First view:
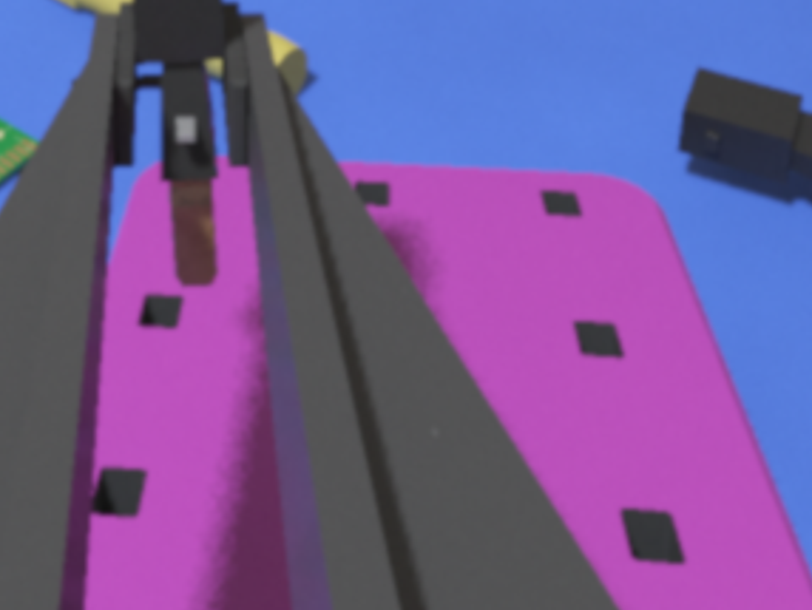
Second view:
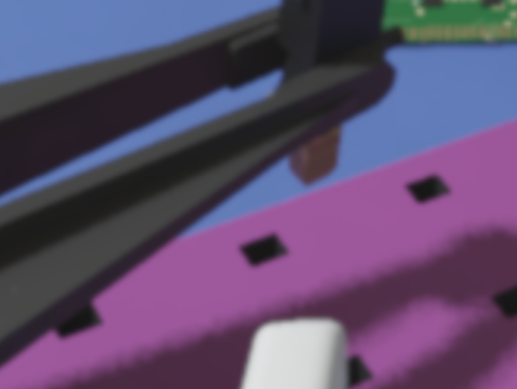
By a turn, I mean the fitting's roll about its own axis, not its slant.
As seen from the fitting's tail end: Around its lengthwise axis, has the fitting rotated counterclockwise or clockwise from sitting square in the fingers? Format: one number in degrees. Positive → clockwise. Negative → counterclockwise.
0
